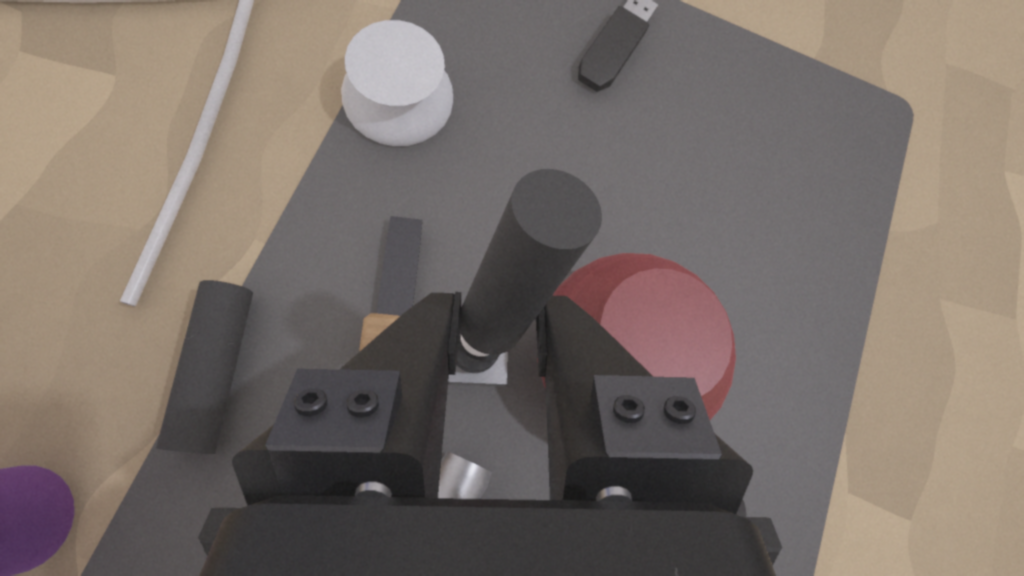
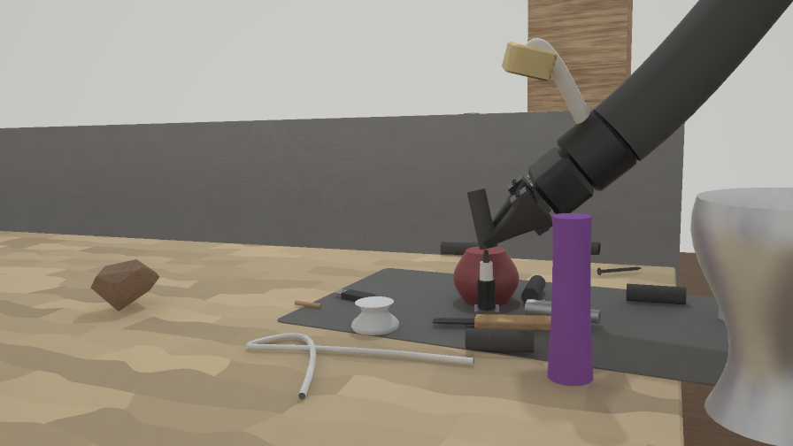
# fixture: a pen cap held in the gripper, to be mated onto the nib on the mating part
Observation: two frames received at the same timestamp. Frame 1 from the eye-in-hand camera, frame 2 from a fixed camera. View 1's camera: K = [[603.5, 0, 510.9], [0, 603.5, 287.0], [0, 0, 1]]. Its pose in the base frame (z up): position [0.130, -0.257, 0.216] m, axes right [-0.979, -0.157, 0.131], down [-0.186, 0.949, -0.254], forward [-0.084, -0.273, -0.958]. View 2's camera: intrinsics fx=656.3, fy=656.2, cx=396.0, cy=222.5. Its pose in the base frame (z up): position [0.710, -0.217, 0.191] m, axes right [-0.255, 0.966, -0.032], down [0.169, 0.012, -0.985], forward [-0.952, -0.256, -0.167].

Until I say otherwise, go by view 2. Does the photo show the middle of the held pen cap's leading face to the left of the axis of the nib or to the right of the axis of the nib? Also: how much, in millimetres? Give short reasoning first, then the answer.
Bottom at [488, 247], nib at [486, 250]
Gap along the axis ≈ 2.6 mm
Pushed straight on, it lands at [488, 250]
Its miss has a component of 2.6 px right
Scale that way ≈ 1.1 px/mm
Offset = 2.6 / 1.1 = 2.4 mm
Answer: right, 2.4 mm
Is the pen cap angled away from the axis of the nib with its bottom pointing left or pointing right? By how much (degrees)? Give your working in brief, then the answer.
Bottom at [488, 247]
50 mm back along its center line: [476, 194]
If it were straight, that would be at [488, 193]
The difference has a component of 11.4 px left
At about 1.11 px/mm, that's 11.4 / 1.11 = 10.3 mm
Its top leans asin(10.3 / 50) = 12° that way, so its bottom points right
Answer: right, 12 degrees
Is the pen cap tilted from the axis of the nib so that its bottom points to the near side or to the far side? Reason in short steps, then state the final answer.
If it were straight, the pen cap would be seen about 78° from end-on
It's seen about 85° from end-on
Its top leans 85 - 78 = 7° to the far side, so its bottom points to the near side
Answer: near side
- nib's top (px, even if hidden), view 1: [490, 316]
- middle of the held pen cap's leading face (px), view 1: [490, 323]
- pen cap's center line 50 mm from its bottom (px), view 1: [551, 218]
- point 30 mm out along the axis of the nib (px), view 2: [485, 218]
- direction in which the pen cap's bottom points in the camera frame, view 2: [0.22, 0.98, 0.02]
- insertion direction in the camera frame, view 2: [0.03, 0.99, 0.17]
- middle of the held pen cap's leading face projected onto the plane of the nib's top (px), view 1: [489, 325]
